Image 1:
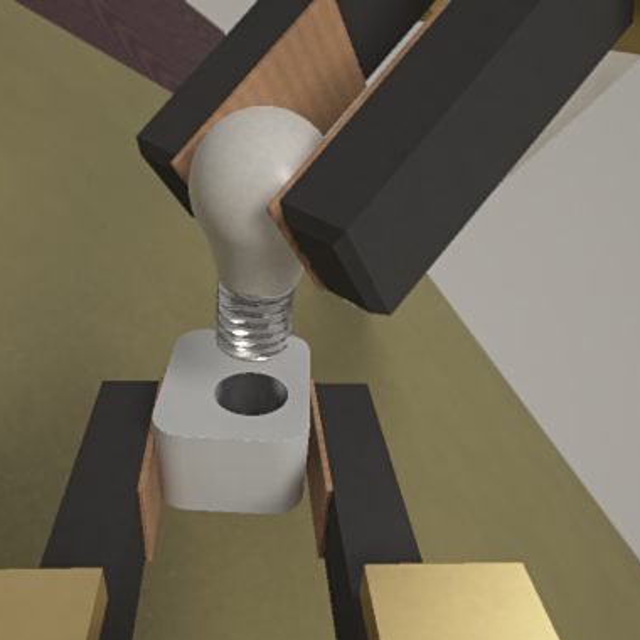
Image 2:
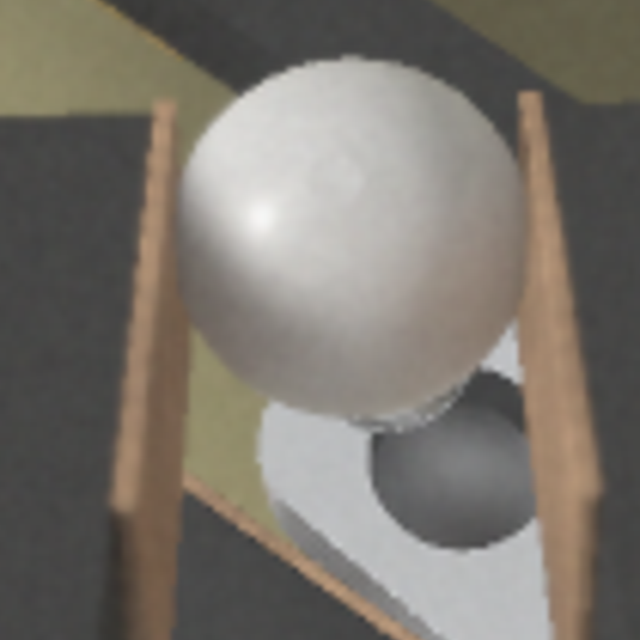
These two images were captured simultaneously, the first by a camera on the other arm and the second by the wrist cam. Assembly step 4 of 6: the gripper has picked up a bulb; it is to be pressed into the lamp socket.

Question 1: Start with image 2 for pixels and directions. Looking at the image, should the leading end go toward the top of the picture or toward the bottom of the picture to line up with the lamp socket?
down
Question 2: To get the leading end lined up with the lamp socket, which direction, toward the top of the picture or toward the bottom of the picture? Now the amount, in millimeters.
4 mm down
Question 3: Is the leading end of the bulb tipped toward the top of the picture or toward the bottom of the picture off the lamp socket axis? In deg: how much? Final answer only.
0°
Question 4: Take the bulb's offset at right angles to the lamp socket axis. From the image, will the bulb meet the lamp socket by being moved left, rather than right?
No
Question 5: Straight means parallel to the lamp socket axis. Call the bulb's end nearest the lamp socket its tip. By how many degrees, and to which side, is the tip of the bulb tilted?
5° to the right
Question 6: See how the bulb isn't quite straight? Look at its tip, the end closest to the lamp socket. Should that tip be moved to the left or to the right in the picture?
Left
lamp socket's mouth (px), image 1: (251, 393)
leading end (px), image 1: (252, 341)
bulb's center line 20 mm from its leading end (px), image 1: (261, 223)
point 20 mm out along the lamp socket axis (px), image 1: (253, 294)
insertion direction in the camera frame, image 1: [-0.05, 0.80, 0.60]
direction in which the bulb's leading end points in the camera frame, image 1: [-0.10, 0.75, 0.65]
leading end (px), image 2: (387, 348)
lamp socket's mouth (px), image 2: (461, 456)
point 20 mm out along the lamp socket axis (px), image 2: (474, 393)
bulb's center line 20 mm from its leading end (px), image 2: (360, 263)
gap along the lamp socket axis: 15 mm
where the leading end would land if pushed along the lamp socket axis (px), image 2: (385, 400)
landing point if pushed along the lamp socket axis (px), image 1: (250, 416)
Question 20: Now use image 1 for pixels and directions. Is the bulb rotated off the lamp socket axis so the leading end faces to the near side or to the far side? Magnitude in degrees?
4° to the far side
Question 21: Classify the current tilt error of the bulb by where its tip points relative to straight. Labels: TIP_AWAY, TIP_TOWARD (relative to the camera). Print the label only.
TIP_AWAY
